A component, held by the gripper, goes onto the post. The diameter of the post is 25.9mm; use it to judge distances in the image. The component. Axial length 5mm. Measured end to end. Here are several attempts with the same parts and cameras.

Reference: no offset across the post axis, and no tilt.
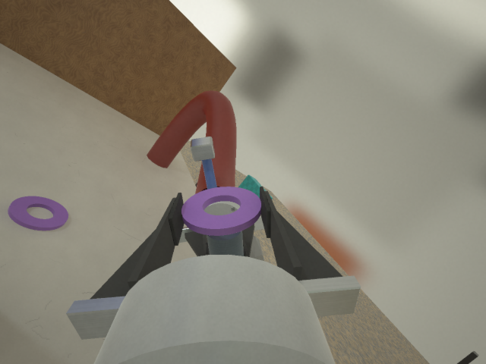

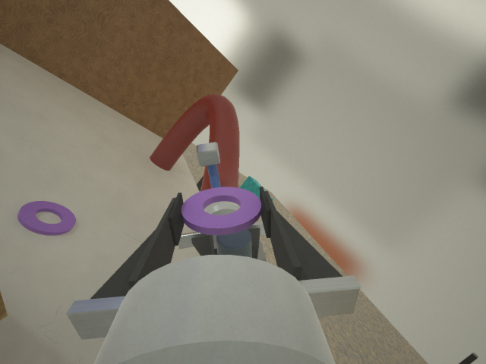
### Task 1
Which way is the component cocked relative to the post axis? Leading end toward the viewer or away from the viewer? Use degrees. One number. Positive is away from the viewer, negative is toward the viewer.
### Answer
0
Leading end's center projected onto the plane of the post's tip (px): [224, 237]

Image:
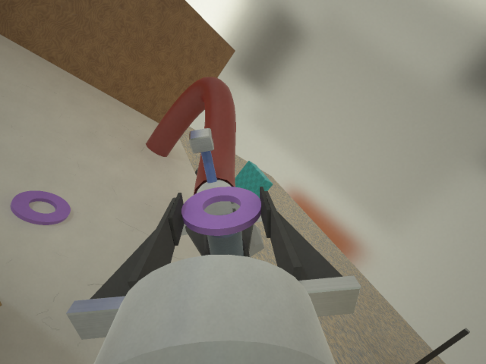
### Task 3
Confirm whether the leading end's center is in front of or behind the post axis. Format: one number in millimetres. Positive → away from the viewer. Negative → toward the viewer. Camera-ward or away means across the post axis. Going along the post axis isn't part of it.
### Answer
-2.2
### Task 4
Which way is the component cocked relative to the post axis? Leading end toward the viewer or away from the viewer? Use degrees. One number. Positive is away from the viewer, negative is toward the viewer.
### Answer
-4
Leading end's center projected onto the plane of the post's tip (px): [224, 227]

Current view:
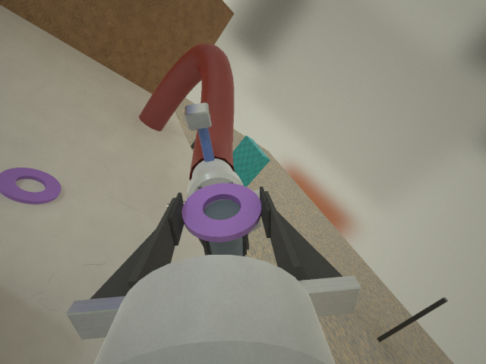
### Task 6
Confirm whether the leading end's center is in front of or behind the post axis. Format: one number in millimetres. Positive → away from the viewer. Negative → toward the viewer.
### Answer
0.0
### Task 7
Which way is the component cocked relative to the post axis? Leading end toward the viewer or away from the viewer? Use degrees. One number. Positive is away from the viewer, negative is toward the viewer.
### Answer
0
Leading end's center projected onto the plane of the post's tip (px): [222, 211]

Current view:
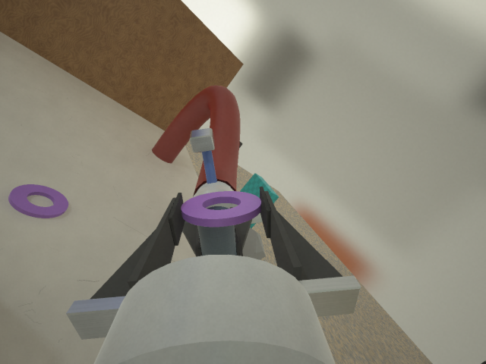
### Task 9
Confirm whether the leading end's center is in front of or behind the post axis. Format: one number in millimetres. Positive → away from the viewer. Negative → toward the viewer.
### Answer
-1.3
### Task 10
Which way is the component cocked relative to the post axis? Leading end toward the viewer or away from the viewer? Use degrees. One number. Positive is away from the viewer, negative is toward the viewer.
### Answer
-11
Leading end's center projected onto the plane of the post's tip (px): [222, 216]
